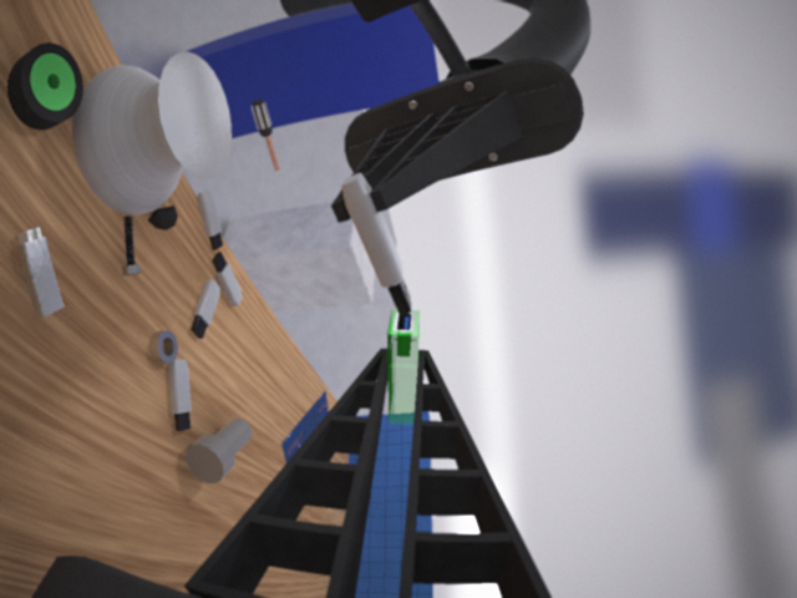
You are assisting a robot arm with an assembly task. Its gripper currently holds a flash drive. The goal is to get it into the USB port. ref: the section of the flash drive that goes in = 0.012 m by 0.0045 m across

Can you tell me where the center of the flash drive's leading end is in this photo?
(405, 305)
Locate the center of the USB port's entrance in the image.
(404, 321)
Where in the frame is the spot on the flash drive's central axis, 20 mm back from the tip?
(384, 255)
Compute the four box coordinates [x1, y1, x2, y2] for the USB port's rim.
[396, 313, 411, 330]
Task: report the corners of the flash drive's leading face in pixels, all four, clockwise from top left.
(399, 300), (411, 296), (412, 312), (399, 316)
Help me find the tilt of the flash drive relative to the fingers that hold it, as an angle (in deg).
90
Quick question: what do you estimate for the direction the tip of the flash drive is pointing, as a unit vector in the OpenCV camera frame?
[0.36, 0.83, 0.42]
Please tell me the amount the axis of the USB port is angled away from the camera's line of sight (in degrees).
59
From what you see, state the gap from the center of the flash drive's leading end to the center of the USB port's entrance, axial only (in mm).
13
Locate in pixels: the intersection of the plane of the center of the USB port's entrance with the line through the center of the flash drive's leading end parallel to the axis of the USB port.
(405, 337)
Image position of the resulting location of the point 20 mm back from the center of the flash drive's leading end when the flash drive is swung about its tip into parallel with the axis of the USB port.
(405, 251)
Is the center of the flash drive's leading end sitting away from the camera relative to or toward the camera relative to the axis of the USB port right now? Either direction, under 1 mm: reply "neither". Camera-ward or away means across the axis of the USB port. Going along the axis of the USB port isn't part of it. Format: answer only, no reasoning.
Toward
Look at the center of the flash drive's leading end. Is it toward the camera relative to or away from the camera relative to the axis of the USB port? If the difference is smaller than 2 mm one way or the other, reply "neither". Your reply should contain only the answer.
Toward
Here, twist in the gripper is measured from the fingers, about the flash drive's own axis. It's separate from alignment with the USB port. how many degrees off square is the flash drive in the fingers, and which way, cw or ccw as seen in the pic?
22° ccw
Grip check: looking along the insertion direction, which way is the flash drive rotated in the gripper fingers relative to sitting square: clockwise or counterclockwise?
Counterclockwise
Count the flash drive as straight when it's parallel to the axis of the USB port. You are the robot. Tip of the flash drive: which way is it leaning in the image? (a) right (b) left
a
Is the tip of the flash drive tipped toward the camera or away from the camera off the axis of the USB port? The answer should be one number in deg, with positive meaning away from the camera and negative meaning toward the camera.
-1
